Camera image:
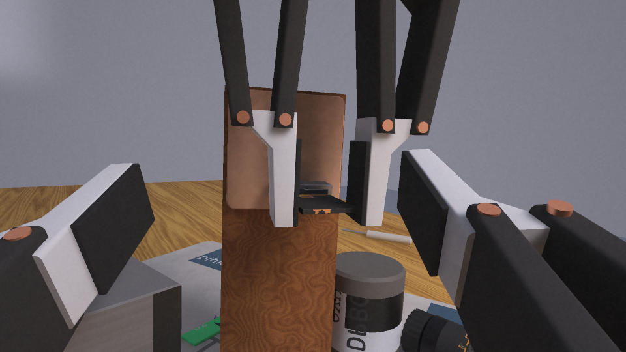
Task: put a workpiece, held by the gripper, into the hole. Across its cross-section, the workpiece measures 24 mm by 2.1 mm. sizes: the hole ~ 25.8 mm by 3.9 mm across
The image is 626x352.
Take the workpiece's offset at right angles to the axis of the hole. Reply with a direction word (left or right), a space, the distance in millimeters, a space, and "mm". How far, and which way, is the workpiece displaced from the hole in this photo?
right 1.0 mm

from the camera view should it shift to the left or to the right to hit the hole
to the left

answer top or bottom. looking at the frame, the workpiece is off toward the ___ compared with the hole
bottom

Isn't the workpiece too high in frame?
No

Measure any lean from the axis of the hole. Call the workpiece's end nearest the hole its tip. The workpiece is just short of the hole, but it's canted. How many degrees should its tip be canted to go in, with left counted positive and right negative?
-6°

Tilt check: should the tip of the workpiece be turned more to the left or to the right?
right

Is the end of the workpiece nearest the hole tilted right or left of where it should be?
left
